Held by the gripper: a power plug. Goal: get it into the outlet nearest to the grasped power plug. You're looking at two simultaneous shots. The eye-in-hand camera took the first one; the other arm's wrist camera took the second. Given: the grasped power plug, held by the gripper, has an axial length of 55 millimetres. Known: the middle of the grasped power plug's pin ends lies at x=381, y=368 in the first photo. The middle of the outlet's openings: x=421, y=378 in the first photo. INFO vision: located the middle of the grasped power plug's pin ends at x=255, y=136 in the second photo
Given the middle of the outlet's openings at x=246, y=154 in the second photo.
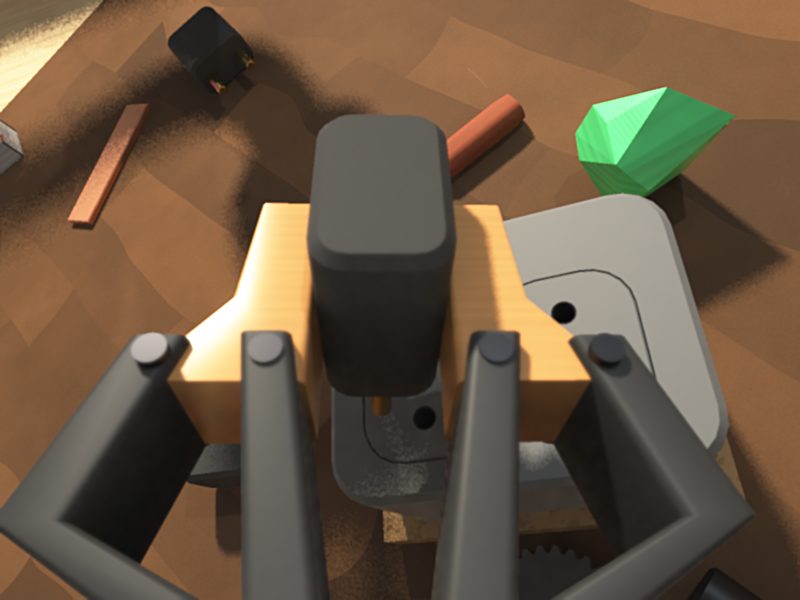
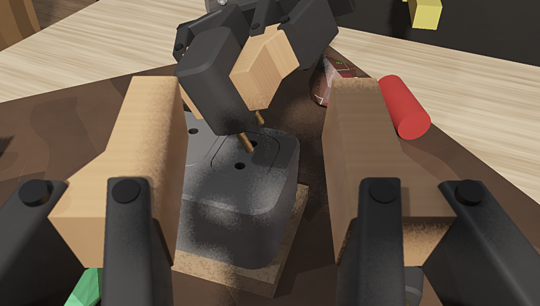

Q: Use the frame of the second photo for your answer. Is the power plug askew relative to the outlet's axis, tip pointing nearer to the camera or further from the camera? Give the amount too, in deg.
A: 2° further
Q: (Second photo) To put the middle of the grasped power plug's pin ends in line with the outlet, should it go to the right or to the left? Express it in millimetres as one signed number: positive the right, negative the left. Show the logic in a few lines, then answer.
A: Tip at x=255, y=136, outlet at x=246, y=154
Gap along the axis ≈ 12.5 mm
Pushed straight in, it lands at x=255, y=155
Its miss has a component of 9.5 px to the right
Scale that way ≈ 1.91 px/mm
Offset = 9.5 / 1.91 = 5.0 mm
=> -5.0
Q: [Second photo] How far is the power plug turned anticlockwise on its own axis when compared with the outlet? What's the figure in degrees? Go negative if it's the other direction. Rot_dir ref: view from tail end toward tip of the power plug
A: 0
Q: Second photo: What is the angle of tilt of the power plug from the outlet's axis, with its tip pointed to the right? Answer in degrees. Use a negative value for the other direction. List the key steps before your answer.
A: Tip at x=255, y=136
50 mm back along its center line: x=206, y=57
If it were straight, that would be at x=255, y=46
The difference has a component of 49.3 px to the left
At about 2.29 px/mm, that's 49.3 / 2.29 = 21.5 mm
Its tail end leans asin(21.5 / 50) = 25° that way, so its tip points to the right
=> +25
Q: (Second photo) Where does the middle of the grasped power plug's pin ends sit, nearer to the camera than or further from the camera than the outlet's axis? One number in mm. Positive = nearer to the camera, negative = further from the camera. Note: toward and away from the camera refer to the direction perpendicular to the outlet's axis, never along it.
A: +1.1
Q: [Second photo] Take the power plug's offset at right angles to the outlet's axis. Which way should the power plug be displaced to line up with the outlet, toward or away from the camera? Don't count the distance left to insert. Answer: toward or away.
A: away
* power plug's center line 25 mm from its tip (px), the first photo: x=381, y=300
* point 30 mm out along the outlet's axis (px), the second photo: x=245, y=106
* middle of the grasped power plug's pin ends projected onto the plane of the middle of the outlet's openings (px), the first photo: x=402, y=384
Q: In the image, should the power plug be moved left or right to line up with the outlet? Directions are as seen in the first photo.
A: Right
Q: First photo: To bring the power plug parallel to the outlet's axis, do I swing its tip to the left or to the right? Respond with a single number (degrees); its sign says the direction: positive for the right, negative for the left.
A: +23
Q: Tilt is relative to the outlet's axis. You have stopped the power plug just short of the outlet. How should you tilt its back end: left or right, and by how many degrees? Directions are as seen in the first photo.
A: Left, 23°
